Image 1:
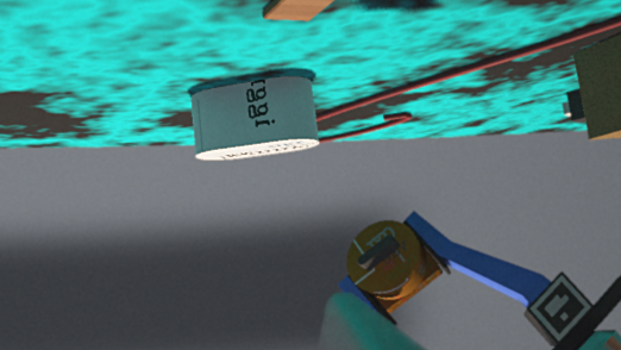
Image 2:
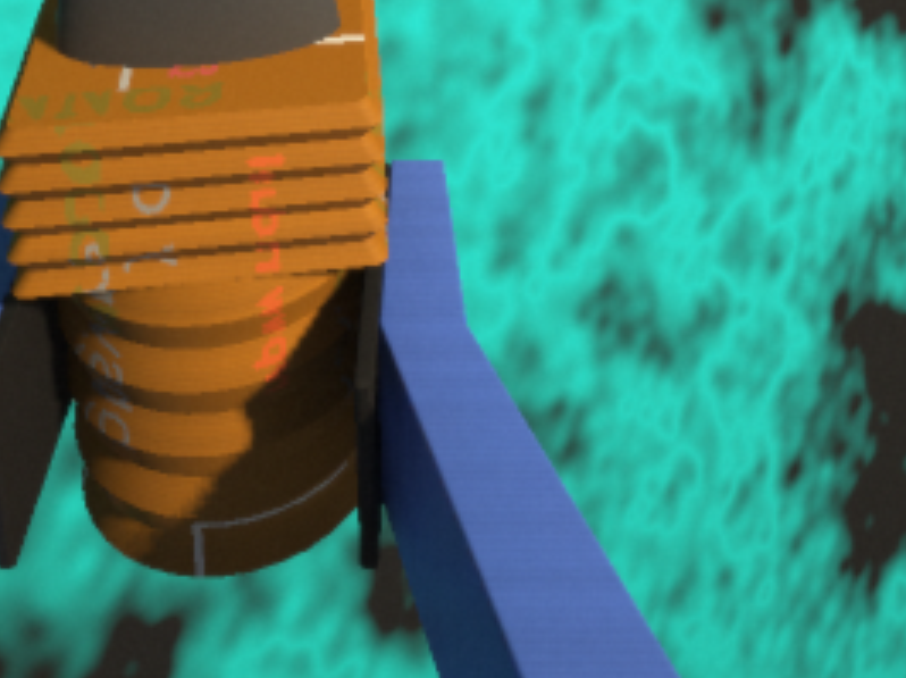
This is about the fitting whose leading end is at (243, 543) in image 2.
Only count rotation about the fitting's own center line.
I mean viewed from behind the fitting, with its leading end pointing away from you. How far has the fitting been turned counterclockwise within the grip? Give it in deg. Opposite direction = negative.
6.5
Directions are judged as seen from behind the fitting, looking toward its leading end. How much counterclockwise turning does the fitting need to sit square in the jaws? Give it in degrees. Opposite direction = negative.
-6.5
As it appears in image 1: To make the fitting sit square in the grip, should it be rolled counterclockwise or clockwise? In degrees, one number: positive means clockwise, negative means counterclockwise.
-6.5
